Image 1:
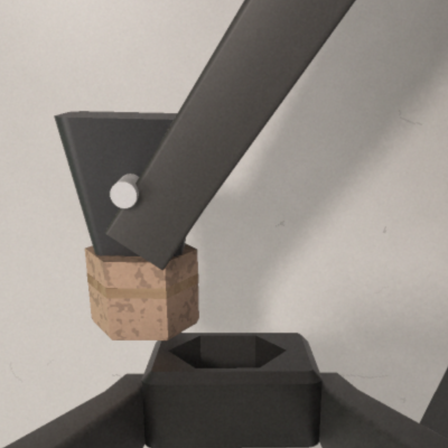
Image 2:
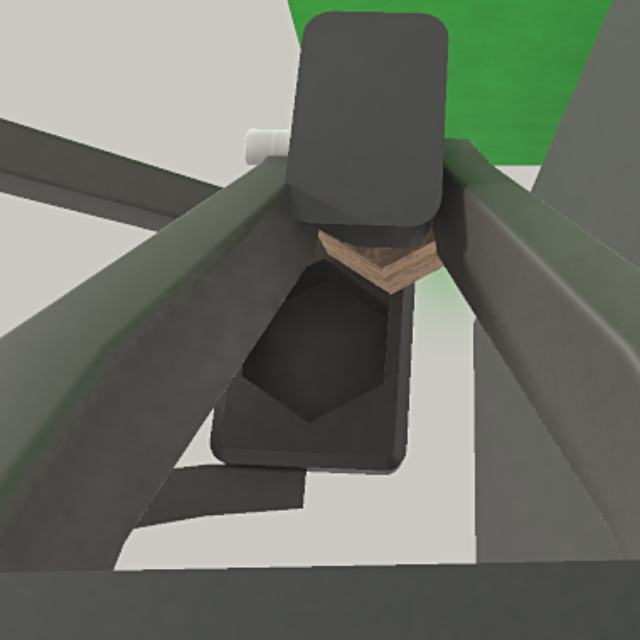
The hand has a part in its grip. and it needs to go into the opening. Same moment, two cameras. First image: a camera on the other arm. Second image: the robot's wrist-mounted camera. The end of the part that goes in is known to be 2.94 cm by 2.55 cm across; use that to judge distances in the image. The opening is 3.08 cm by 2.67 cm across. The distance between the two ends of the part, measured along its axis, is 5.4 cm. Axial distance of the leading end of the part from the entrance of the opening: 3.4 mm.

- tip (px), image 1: (145, 323)
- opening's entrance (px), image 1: (227, 350)
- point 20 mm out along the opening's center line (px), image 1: (227, 274)
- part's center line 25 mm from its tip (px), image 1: (140, 233)
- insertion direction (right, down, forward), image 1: [-0.02, 0.95, 0.31]
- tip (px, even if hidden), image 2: (396, 221)
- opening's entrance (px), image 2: (317, 337)
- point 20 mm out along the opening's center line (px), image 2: (311, 316)
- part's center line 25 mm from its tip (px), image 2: (385, 179)
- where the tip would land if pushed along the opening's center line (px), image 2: (396, 226)
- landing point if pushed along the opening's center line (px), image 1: (146, 335)
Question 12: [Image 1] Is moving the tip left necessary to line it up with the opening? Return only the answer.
no
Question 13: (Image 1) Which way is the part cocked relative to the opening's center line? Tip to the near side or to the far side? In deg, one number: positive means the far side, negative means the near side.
5.8
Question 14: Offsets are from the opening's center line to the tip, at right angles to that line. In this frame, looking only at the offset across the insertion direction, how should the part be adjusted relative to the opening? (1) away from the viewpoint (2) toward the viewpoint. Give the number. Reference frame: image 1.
2
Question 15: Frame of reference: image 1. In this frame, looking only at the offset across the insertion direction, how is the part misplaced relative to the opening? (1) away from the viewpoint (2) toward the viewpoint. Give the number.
1
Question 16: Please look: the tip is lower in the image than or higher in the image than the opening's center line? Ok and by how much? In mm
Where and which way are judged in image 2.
22.1 mm higher
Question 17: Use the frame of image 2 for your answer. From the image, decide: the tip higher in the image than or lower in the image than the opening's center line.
higher
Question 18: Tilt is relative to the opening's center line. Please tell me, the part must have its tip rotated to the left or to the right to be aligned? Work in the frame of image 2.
To the left.
